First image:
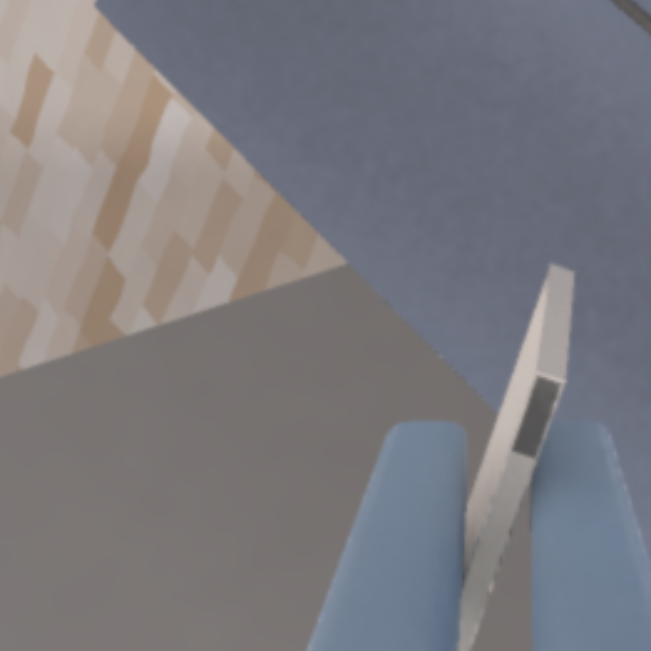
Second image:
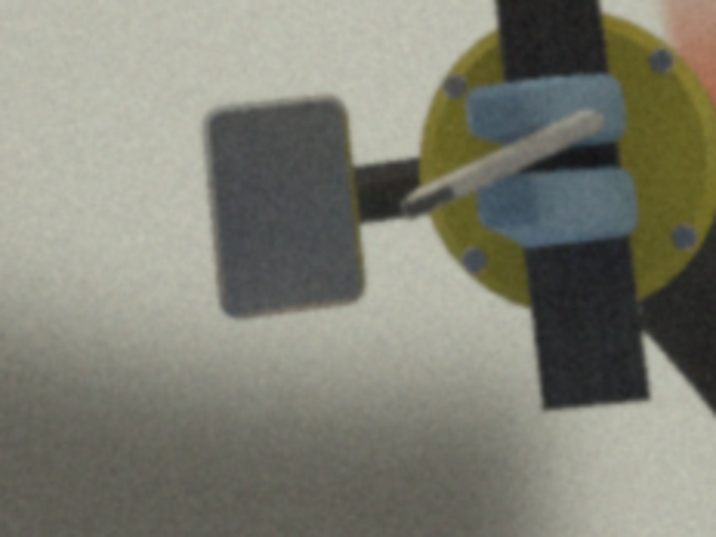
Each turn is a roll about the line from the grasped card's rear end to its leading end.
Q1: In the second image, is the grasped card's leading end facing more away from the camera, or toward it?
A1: Toward
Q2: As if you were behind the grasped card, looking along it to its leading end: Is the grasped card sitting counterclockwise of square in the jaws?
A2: No
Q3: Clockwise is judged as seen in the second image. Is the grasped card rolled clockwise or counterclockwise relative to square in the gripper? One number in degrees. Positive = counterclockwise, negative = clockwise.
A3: 19
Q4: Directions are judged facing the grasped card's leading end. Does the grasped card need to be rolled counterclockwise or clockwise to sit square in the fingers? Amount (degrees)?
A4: Clockwise, 19 degrees
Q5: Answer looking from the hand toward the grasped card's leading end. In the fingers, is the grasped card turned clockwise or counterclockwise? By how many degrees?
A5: Clockwise, 19 degrees
